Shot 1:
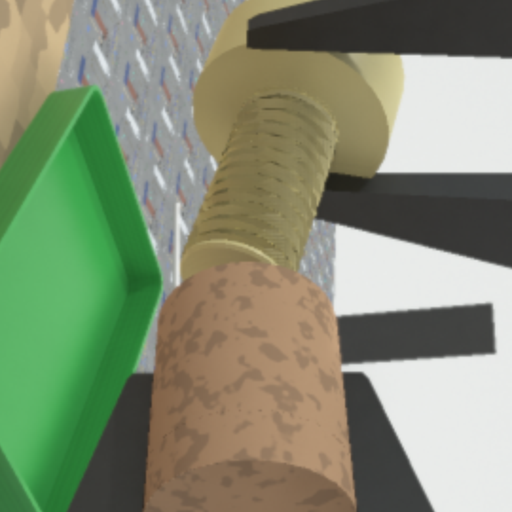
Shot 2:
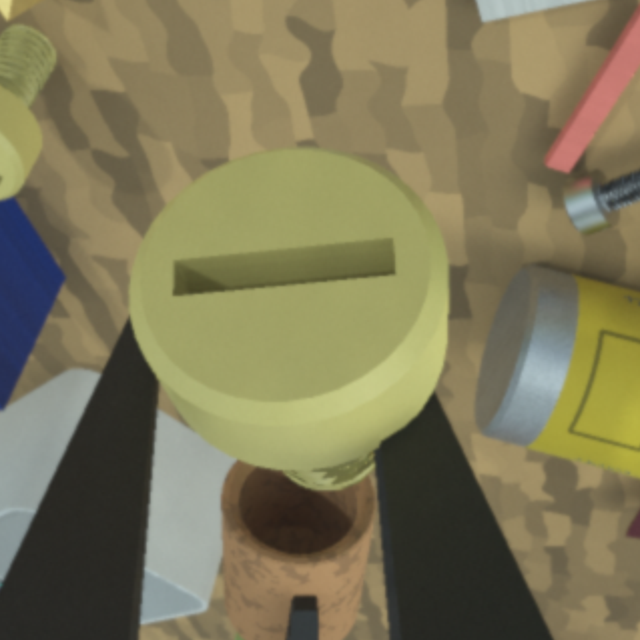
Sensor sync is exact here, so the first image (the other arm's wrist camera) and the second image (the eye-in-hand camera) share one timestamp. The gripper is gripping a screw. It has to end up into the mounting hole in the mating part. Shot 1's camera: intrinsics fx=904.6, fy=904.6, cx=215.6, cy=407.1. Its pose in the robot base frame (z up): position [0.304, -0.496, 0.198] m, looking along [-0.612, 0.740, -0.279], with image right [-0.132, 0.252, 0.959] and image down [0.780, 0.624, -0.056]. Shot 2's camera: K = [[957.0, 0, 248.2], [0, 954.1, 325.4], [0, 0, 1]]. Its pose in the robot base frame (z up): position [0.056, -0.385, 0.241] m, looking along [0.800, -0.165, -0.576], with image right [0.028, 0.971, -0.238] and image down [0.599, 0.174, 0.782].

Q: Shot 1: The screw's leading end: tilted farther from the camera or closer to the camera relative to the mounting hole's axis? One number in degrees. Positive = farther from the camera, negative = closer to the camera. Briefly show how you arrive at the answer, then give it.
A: Leading end at (232, 284)
50 mm back along its center line: (303, 86)
If it were straight, that would be at (232, 117)
The difference has a component of 37.5 px closer to the camera
At about 4.53 px/mm, that's 37.5 / 4.53 = 8.3 mm
Its rear end leans asin(8.3 / 50) = 10° that way, so its leading end points farther from the camera
=> 10

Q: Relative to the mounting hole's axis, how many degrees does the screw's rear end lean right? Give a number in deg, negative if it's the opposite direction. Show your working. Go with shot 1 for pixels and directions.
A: Leading end at (232, 284)
50 mm back along its center line: (303, 86)
If it were straight, that would be at (232, 117)
The difference has a component of 69.6 px right
At about 5.03 px/mm, that's 69.6 / 5.03 = 13.8 mm
Its rear end leans asin(13.8 / 50) = 16° that way, so its leading end points left
=> 16

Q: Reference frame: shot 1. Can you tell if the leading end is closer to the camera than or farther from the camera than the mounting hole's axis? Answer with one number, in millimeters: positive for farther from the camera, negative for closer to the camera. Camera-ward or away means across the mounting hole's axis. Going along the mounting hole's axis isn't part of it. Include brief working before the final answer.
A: Shot 1: leading end at (232, 284), mounting hole at (246, 328)
Shot 2: leading end at (327, 436), mounting hole at (298, 496)
Let g be the gap along the axis, d the offset away from shot 1's camera, and s the offset to the right in shot 1
s ≈ -2.2 mm
In shot 1 it looks 7.4 mm out along the axis: 0.71 g - 0.71 d - 0.01 s = 7.4
In shot 2 it looks 4.2 mm across the axis (right is positive): 1.0 d + 0.08 s = 4.2
Solving: g = 14.8 mm, d = 4.4 mm
=> 4.4
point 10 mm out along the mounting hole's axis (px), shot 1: (246, 284)
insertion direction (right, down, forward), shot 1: [-0.01, 0.77, -0.64]
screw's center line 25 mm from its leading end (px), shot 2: (311, 374)
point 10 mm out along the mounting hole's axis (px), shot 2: (300, 463)
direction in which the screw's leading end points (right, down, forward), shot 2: [0.17, 0.46, 0.87]
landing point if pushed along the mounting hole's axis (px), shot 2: (322, 486)
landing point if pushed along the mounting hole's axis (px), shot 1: (232, 347)

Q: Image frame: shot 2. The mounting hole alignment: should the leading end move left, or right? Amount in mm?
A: 4.1 mm left

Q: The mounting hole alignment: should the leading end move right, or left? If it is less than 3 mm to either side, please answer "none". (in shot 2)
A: left
